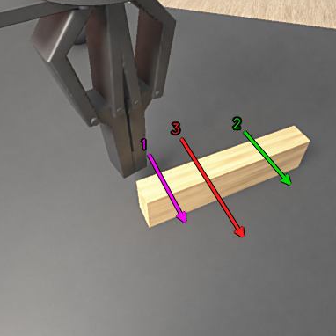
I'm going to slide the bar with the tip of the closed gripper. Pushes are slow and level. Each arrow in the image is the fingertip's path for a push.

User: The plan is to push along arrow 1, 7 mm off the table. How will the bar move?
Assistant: It slides, and turns counterclockwise by about 30° (seen from above).
